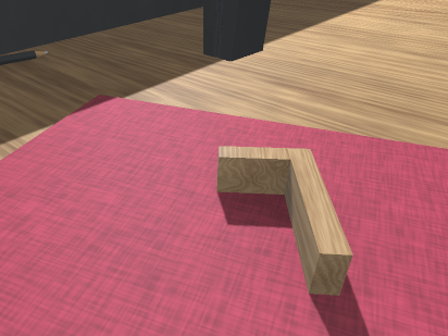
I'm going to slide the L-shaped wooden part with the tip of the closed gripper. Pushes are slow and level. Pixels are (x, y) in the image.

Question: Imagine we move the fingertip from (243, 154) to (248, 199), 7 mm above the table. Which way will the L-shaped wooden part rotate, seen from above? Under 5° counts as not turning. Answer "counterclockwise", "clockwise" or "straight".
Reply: counterclockwise
